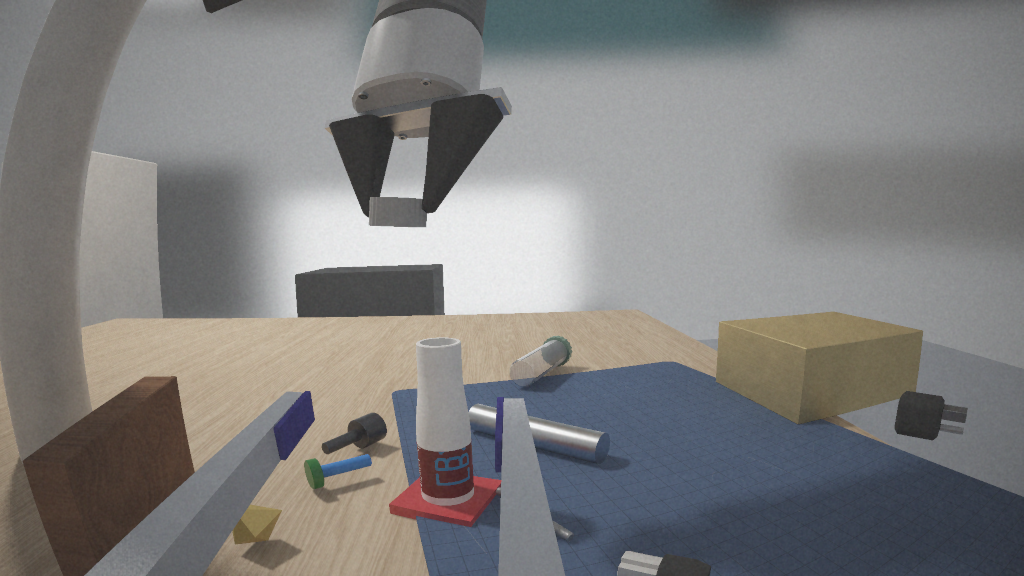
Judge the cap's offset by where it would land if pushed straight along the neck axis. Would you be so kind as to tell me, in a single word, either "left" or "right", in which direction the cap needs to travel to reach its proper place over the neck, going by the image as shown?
right

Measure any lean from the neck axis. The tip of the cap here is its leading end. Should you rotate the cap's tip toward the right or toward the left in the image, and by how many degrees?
Toward the right, 4°

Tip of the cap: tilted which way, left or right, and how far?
4° to the left

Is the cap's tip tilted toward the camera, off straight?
No.
